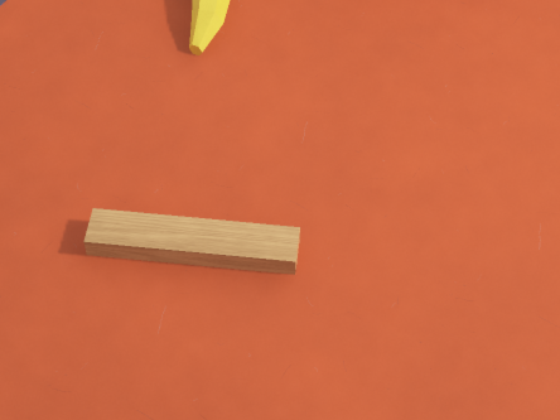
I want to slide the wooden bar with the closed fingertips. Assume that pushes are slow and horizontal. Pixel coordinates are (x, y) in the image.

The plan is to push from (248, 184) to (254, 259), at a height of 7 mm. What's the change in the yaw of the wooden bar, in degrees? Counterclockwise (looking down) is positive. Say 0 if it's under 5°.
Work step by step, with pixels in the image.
In the image, it goes mostly down.
The center of mass is at (193, 241).
The push's line passes right of the center of mass.
Pushing down, right of the center of mass, turns it clockwise.
Answer: -29
